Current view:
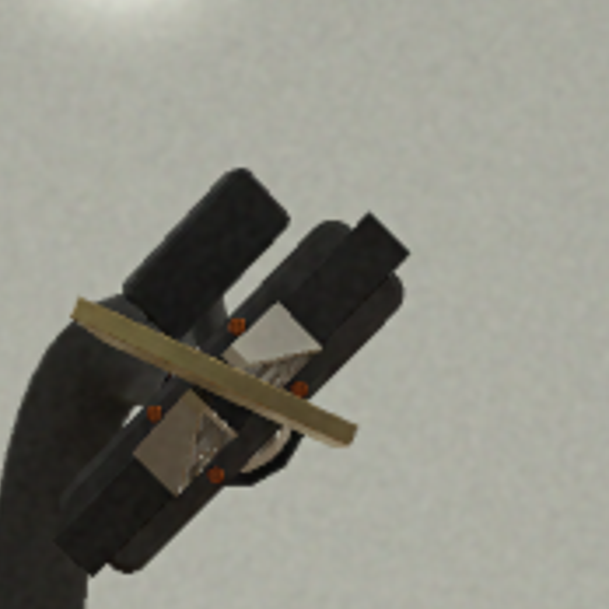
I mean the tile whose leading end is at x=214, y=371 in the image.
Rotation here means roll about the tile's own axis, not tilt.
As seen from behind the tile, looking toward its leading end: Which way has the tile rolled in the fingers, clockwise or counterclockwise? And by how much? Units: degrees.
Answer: clockwise, 20°
